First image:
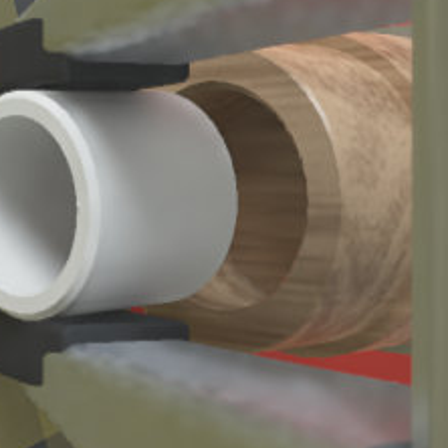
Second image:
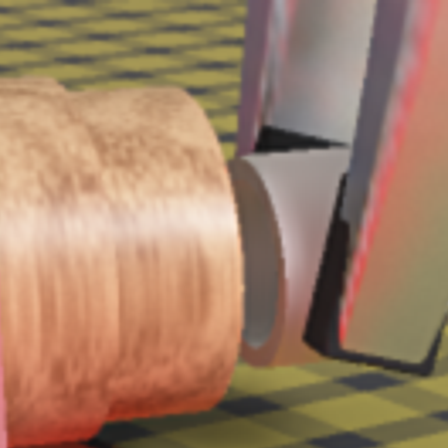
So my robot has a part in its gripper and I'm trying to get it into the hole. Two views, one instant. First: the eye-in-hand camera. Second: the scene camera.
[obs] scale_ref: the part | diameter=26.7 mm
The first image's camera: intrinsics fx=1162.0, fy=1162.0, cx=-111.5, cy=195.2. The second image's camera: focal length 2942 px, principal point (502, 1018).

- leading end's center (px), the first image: (153, 196)
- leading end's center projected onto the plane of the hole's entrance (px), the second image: (190, 268)

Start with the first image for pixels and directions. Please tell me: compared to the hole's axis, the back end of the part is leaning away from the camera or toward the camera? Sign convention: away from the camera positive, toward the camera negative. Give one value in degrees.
-1

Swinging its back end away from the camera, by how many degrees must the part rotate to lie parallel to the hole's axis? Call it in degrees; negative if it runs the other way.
1
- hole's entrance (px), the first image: (209, 199)
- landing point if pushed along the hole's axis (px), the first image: (197, 194)
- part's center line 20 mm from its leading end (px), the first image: (30, 205)
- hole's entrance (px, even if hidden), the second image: (187, 250)
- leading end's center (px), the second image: (246, 263)
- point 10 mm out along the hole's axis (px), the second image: (261, 244)

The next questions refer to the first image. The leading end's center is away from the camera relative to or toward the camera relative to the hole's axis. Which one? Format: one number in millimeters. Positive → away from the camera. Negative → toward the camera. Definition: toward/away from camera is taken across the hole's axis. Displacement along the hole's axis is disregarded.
2.1
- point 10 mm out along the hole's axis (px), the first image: (152, 202)
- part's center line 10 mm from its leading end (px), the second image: (318, 256)
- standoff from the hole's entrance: 7.7 mm
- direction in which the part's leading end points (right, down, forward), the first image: [0.84, -0.05, 0.54]
